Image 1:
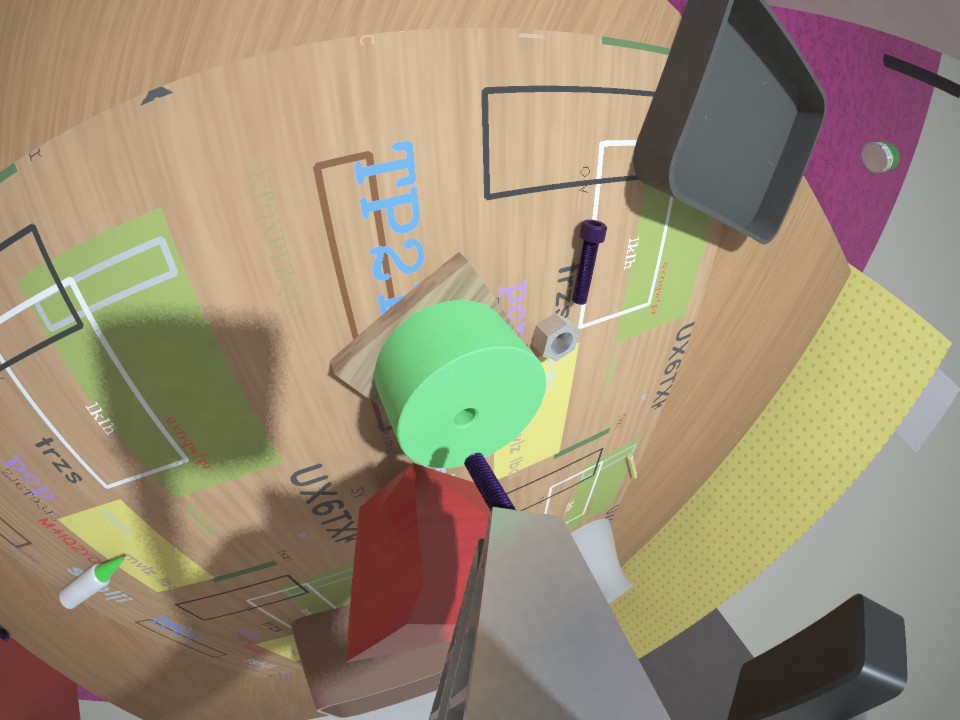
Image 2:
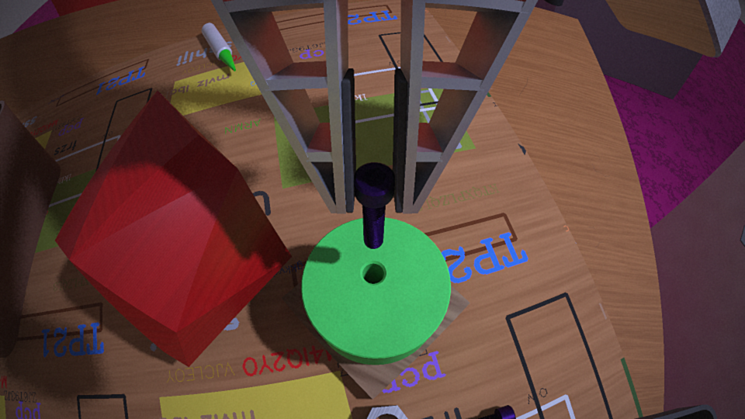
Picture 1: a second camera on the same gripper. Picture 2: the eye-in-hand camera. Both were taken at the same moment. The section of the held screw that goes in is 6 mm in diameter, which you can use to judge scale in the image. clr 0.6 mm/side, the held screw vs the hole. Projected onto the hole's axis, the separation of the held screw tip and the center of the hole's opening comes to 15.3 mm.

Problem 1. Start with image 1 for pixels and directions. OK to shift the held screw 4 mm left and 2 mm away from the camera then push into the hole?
No. That move goes the wrong way. Move the held screw 4 mm right and 2 mm away from the camera. Then slide it straight in.
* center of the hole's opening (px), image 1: [465, 418]
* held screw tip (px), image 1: [473, 459]
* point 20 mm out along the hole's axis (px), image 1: [496, 468]
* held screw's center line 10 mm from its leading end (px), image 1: [489, 487]
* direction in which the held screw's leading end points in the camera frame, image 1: [-0.43, -0.59, 0.69]
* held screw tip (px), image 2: [373, 240]
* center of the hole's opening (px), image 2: [373, 272]
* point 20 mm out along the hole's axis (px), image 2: [373, 248]
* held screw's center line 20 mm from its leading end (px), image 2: [374, 206]
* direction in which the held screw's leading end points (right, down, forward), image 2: [-0.01, 0.51, 0.86]
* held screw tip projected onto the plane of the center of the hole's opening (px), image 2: [373, 259]
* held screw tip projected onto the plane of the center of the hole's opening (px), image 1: [451, 421]
